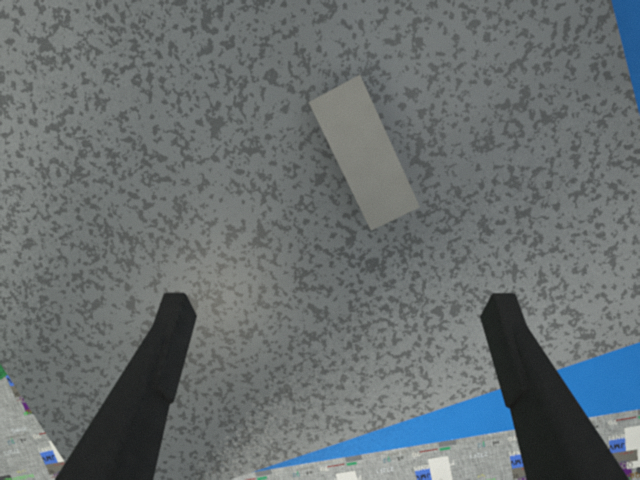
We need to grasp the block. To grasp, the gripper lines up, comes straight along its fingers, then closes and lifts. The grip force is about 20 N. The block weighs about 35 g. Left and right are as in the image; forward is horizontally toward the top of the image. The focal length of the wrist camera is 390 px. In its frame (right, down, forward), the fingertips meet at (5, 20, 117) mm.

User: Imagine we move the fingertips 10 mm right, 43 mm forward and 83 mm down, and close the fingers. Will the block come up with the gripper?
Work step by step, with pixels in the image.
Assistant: Open fingertips: (266, 157) and (449, 154)
Their height above the table: 9 mm
Way in: clear.
The fingers overlap it by 24 mm from their tips.
Width at the pads: 32 mm
Once gripped, the pads press on it head-on.
Weight: about 35 g
Center of mass: (363, 155)
The pads can hold that.
Answer: Yes
